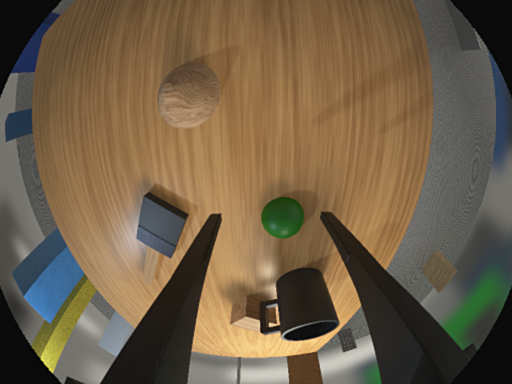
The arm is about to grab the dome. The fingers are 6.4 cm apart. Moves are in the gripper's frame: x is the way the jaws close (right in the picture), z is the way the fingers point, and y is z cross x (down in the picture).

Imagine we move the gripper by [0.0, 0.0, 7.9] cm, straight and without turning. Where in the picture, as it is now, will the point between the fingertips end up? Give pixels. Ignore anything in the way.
[265, 176]

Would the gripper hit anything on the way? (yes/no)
yes
